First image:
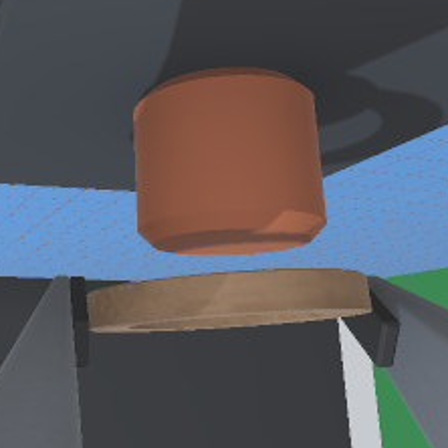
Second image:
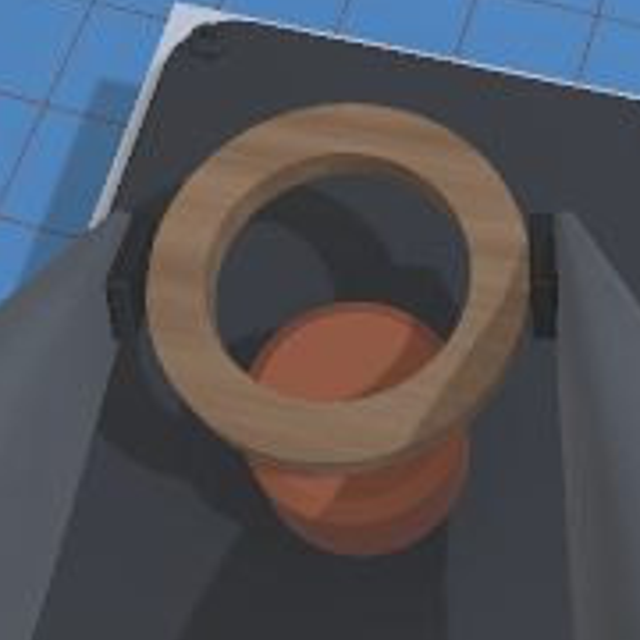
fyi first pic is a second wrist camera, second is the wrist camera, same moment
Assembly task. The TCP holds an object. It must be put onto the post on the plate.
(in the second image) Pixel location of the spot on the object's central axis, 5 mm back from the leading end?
(337, 273)
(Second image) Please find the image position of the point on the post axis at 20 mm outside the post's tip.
(335, 344)
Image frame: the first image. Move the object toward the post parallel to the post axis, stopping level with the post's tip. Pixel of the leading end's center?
(217, 256)
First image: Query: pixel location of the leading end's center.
(219, 287)
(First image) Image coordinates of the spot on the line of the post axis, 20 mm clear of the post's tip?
(240, 394)
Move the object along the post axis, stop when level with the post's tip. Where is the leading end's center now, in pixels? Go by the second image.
(347, 305)
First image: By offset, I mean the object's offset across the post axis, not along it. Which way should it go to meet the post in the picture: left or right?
Right
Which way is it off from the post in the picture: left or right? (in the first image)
Left
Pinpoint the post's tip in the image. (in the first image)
(230, 243)
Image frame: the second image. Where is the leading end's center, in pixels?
(343, 290)
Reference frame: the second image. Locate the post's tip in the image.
(351, 404)
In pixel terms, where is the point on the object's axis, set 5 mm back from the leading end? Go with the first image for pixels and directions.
(223, 320)
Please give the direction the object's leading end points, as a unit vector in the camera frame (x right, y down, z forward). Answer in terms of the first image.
[-0.05, -0.96, 0.26]
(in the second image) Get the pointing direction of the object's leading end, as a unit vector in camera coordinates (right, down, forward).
[0.05, 0.42, 0.91]
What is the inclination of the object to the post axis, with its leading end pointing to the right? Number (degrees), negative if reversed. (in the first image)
-3
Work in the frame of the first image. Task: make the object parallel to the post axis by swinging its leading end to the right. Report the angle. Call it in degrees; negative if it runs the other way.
3
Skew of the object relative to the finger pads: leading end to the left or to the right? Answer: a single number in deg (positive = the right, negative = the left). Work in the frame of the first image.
-3
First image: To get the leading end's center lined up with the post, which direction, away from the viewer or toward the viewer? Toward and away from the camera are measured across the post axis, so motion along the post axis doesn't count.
toward
